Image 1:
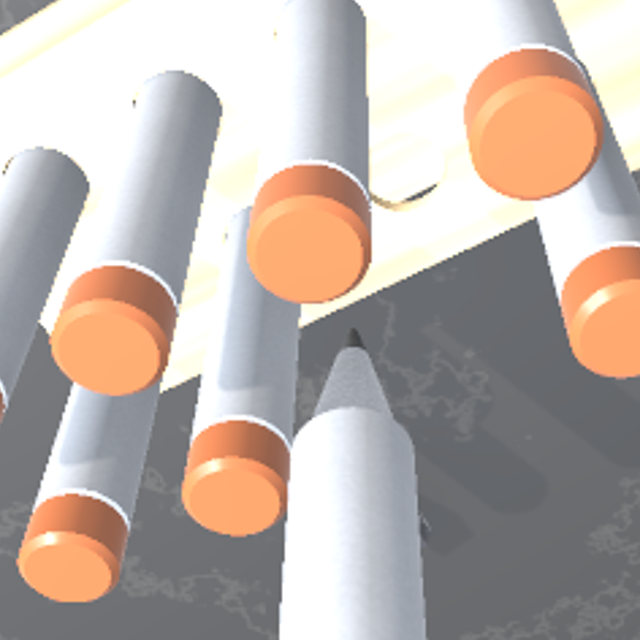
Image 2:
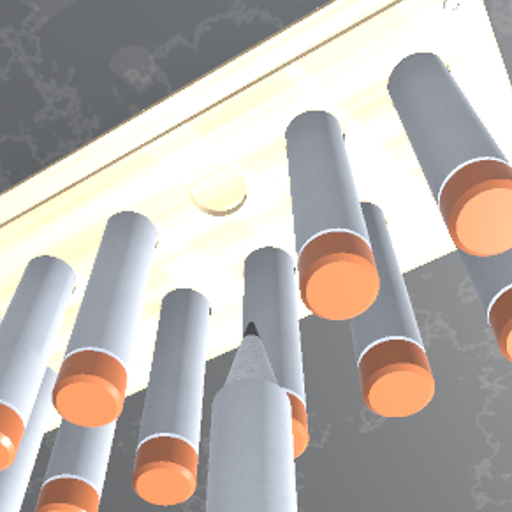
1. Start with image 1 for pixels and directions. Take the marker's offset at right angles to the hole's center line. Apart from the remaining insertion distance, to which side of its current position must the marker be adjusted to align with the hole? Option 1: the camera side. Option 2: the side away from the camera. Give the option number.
2
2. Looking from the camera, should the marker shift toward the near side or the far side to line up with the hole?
Far side
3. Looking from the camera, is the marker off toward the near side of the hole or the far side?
Near side
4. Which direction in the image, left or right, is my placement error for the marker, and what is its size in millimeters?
Left, 7.8 mm
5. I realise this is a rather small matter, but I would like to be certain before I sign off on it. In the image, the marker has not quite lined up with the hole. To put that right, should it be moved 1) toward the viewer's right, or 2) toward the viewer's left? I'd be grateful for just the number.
1
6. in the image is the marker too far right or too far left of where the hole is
too far left
